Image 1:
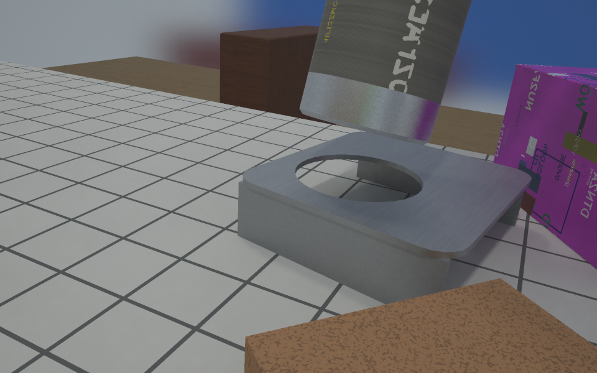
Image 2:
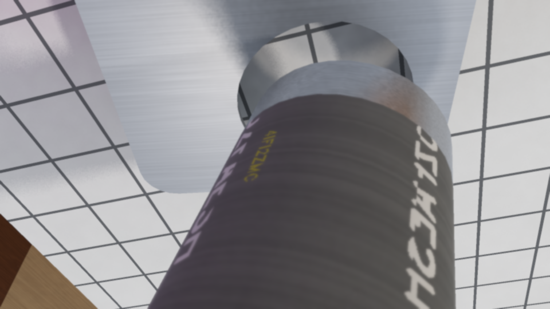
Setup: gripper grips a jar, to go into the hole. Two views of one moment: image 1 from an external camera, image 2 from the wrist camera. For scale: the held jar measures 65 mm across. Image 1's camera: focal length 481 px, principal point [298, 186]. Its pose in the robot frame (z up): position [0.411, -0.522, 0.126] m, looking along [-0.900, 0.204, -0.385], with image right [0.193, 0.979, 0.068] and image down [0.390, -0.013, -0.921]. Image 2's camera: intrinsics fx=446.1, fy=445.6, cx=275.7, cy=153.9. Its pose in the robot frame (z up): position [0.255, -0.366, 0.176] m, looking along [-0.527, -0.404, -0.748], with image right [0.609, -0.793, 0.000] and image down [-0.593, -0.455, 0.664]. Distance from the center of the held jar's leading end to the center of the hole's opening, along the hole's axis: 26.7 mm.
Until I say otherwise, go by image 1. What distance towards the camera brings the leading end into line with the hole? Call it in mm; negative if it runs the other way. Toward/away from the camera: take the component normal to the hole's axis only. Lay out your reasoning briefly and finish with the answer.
Image 1: leading end at [362, 128], hole at [358, 175]
Image 2: leading end at [347, 144], hole at [324, 103]
Let g be the gap along the axis, d the offset away from image 1's camera, and s the offset to the right in image 1
s ≈ -0.9 mm
In image 1 it looks 23.0 mm out along the axis: 0.94 g + 0.35 d = 23.0
In image 2 it looks 5.4 mm across the axis (right is positive): -0.93 d - 0.37 s = 5.4
Solving: g = 26.5 mm, d = -5.4 mm
So: -5.4
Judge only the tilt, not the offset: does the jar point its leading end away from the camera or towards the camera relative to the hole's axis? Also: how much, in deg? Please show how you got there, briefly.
If it were straight, the jar would be seen about 75° from end-on
It's seen about 88° from end-on
Its tail end leans 88 - 75 = 13° away from the camera, so its leading end points towards the camera
So: Towards, 13°
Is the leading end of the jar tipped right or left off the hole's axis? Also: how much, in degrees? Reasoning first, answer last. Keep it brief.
Leading end at [362, 128]
50 mm back along its center line: [390, 25]
If it were straight, that would be at [375, 21]
The difference has a component of 15.7 px right
At about 2.19 px/mm, that's 15.7 / 2.19 = 7.2 mm
Its tail end leans asin(7.2 / 50) = 8° that way, so its leading end points left
So: Left, 8°
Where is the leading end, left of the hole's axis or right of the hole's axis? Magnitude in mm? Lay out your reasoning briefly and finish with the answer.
Leading end at [362, 128], hole at [358, 175]
Gap along the axis ≈ 26.7 mm
Pushed straight in, it lands at [356, 179]
Its miss has a component of 1.8 px left
Scale that way ≈ 1.95 px/mm
Offset = 1.8 / 1.95 = 0.9 mm
So: Left, 0.9 mm
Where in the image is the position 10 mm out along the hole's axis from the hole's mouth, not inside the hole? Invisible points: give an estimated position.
[360, 157]
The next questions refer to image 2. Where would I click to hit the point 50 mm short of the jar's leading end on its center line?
[315, 269]
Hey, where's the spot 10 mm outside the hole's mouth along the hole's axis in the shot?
[326, 119]
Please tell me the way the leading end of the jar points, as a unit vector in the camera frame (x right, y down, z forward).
[0.27, -0.64, 0.72]
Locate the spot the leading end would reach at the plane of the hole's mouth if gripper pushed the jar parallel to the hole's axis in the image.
[338, 99]
